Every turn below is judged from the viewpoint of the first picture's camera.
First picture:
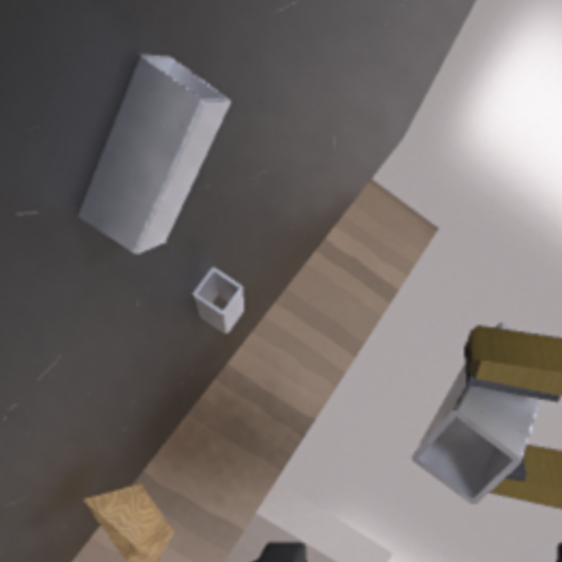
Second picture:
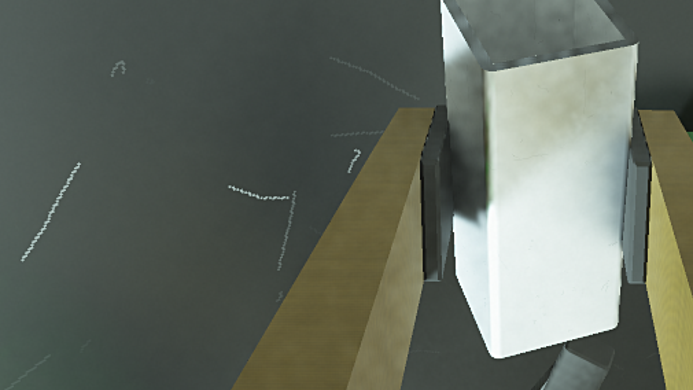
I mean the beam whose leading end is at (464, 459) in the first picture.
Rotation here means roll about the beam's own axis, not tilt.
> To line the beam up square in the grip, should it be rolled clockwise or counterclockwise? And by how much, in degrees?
counterclockwise, 20°

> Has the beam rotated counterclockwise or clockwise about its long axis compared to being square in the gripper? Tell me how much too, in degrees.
clockwise, 20°

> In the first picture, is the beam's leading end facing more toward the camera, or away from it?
toward
